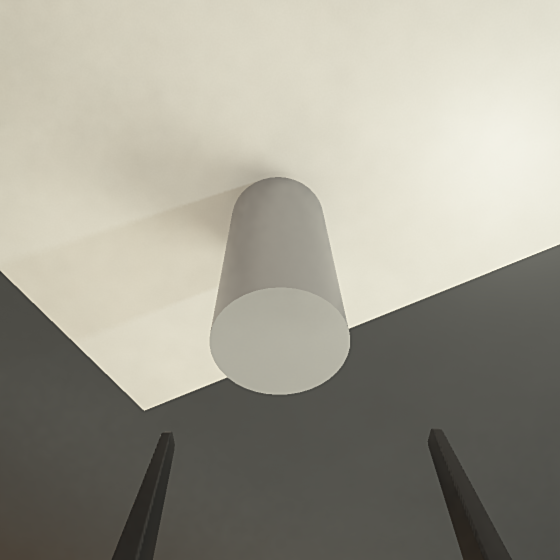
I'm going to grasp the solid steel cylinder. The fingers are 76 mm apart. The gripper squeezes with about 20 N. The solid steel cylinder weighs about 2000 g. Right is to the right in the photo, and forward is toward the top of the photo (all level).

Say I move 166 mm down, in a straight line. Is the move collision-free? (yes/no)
no

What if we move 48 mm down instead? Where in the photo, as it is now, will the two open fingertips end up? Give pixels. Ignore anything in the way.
[196, 333] and [393, 331]

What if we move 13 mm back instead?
[179, 465] and [421, 463]
